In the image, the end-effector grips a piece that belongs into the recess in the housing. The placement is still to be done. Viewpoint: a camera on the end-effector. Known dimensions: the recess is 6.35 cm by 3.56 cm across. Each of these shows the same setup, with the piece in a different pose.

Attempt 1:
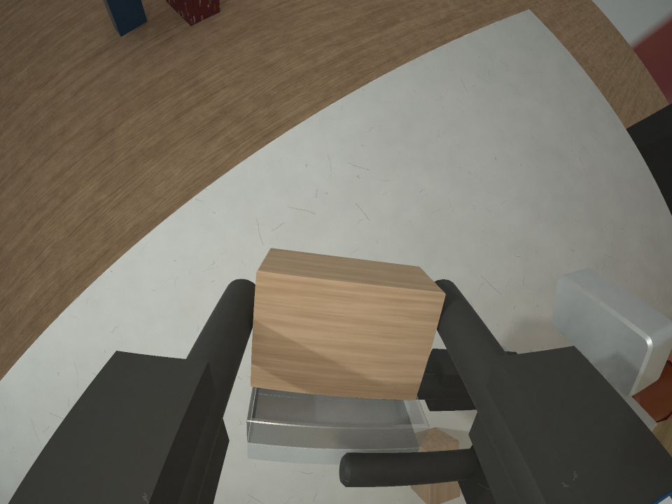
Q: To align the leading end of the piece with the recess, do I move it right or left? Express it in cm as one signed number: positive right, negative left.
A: +0.31

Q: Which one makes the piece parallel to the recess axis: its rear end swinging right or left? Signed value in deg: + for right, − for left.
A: +1

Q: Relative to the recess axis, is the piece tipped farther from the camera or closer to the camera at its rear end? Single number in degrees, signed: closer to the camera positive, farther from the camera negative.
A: -5

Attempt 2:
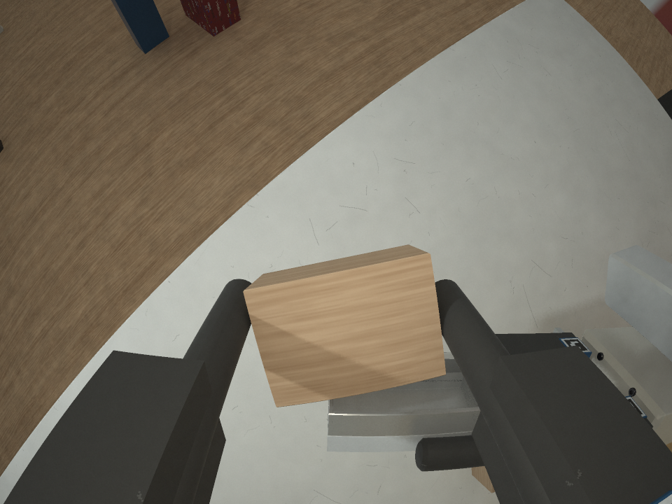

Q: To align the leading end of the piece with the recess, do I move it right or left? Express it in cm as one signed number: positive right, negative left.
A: +2.03

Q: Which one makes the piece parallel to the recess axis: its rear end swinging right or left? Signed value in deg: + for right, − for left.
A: +16

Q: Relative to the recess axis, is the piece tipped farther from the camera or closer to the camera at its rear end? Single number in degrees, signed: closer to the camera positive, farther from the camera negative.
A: -11

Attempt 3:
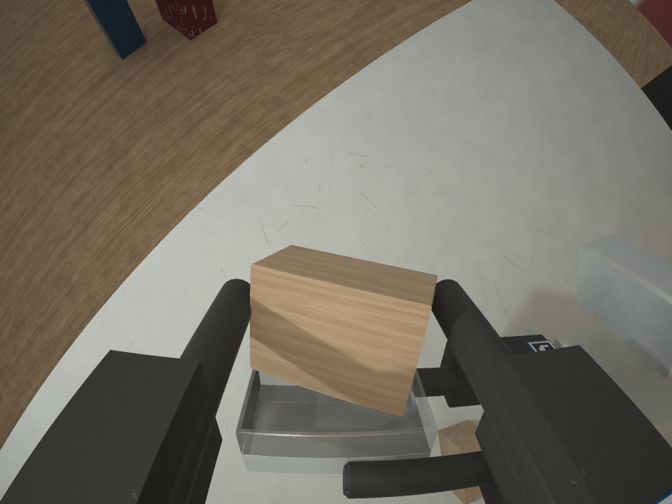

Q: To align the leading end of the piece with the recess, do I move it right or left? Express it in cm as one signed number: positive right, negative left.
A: +0.04

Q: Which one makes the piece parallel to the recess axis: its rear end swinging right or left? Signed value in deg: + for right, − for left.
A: -5

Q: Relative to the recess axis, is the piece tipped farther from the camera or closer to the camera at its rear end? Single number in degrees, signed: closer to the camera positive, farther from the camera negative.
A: -3

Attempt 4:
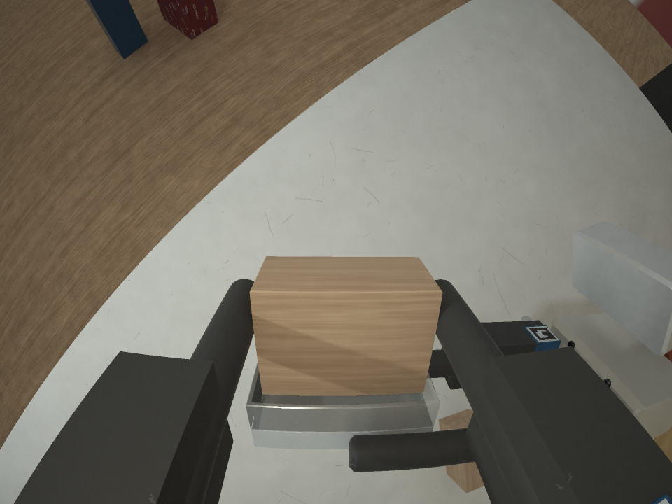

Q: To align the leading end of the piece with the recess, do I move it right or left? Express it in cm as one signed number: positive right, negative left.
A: 0.00

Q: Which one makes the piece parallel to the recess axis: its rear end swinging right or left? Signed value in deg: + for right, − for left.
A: 0

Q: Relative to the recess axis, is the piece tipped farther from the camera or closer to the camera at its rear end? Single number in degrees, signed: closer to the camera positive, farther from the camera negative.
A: 0

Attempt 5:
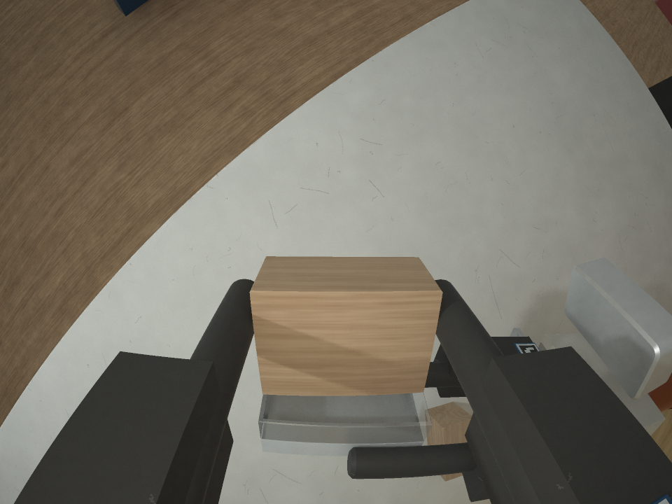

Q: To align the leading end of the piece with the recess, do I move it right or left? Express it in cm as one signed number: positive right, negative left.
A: +0.23

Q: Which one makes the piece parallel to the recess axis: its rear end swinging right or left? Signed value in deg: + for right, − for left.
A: +4

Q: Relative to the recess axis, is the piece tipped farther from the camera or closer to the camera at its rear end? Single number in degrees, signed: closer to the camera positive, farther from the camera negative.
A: -6

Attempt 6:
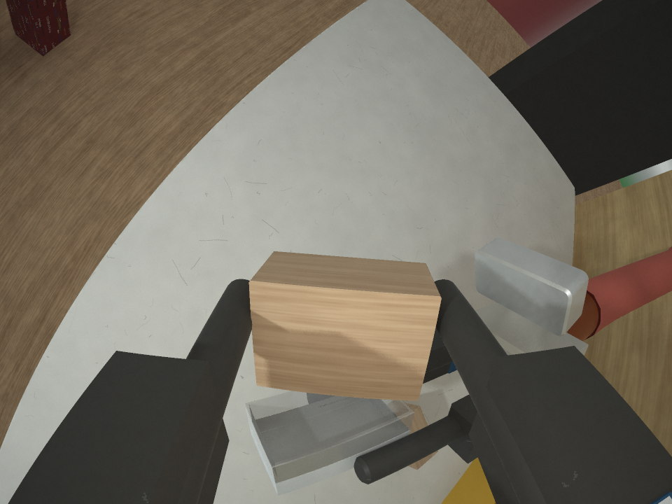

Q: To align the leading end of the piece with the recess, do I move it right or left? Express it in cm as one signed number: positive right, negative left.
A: -0.44

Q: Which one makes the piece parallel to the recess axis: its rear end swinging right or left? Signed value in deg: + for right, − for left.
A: -2

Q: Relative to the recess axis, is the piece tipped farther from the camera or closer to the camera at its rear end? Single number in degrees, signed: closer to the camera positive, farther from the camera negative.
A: -1

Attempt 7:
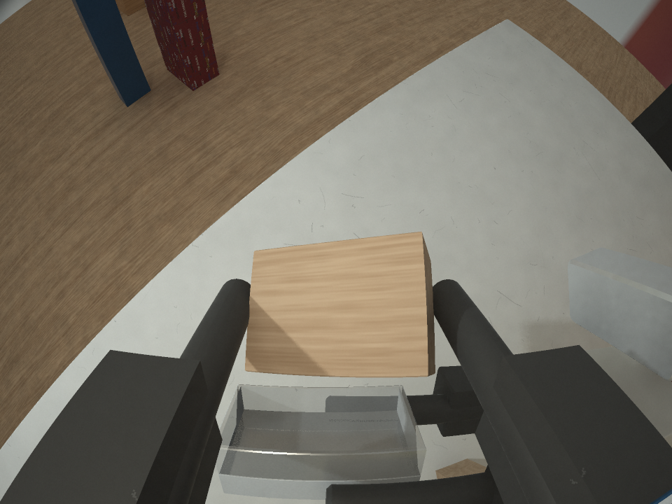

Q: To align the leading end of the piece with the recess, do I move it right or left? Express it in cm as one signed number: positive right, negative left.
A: -0.80

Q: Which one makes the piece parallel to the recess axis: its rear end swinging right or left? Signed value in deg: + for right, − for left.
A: -1

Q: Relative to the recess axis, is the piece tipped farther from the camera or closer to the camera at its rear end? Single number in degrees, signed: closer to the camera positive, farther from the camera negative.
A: -30

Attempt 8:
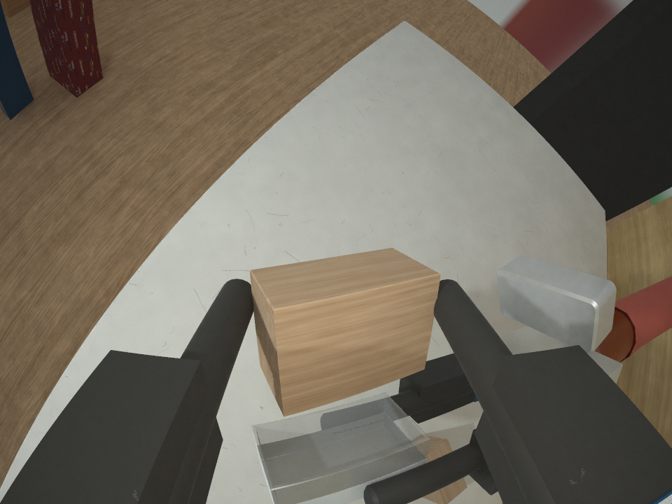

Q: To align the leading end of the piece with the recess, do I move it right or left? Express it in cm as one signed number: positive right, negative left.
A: -0.28

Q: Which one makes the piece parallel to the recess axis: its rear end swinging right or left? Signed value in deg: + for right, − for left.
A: -3

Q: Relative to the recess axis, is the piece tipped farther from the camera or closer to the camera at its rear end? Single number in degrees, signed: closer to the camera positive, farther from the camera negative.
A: +7
